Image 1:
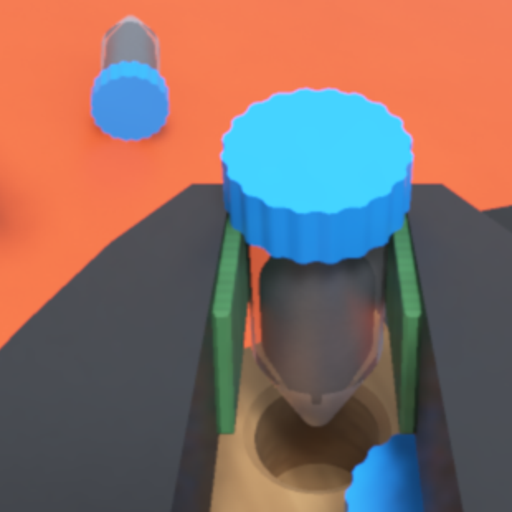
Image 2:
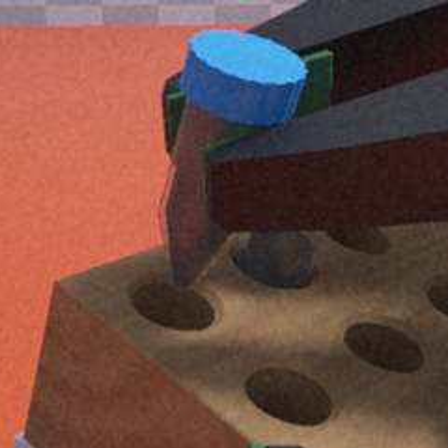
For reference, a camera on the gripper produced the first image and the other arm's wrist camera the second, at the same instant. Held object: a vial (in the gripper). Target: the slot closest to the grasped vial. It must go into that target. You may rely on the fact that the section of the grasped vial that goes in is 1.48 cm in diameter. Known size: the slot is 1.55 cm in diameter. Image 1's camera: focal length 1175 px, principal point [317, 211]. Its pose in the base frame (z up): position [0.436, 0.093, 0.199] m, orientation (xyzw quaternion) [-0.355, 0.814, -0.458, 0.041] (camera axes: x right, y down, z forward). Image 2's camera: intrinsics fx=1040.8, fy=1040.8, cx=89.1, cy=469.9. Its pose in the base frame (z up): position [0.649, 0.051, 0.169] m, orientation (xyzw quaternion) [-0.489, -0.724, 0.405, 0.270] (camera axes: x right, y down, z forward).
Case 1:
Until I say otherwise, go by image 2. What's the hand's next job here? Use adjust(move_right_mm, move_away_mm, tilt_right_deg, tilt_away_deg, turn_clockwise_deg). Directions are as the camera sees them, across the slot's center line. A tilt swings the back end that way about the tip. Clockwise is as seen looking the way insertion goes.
adjust(0.0, 0.0, 0, 0, 0)
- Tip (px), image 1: [317, 413]
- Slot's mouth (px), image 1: [317, 430]
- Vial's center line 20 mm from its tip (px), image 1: [317, 302]
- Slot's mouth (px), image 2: [175, 300]
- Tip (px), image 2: [180, 285]
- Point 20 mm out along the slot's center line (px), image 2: [204, 204]
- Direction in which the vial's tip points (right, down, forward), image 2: [-0.19, 0.71, 0.68]
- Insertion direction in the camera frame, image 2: [-0.19, 0.71, 0.68]
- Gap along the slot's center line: 3.4 mm
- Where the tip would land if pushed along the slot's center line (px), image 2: [175, 300]
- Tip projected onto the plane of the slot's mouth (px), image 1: [317, 430]
